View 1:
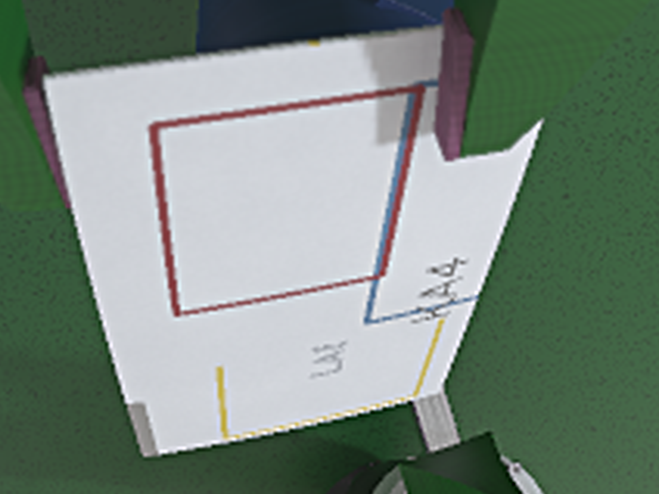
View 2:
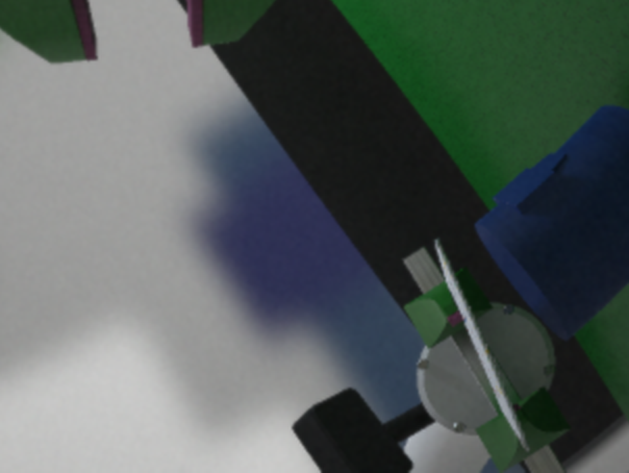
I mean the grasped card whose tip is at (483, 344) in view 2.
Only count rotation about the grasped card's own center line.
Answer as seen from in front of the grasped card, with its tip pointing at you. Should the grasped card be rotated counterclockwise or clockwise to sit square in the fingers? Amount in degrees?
Counterclockwise, 7 degrees

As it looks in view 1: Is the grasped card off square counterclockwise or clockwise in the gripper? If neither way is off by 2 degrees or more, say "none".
Counterclockwise

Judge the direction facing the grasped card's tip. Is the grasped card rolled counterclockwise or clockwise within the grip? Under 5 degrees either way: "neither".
Clockwise
